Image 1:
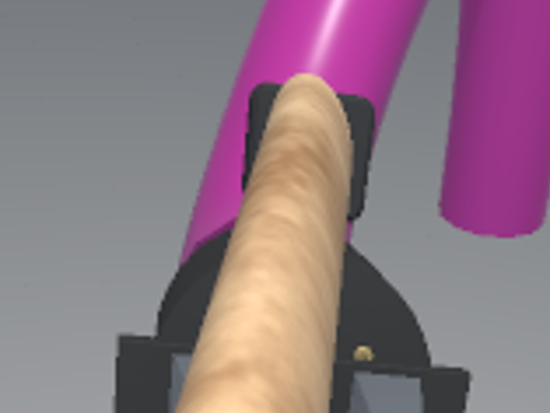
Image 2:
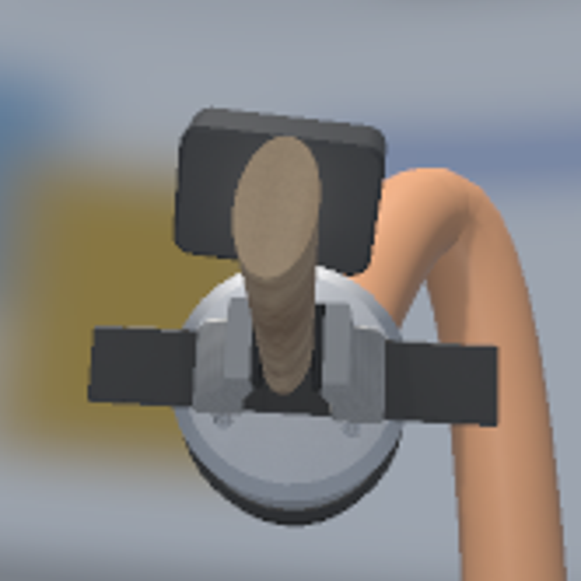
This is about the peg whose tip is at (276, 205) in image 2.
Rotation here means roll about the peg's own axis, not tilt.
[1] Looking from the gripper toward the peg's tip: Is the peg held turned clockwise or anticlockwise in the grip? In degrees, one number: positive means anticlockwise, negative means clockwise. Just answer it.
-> 7
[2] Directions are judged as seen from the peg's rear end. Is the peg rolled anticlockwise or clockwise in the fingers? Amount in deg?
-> Anticlockwise, 7°
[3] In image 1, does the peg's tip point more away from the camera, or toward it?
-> Away
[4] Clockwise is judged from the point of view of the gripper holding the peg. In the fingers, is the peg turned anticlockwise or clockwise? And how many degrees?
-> Anticlockwise, 7°
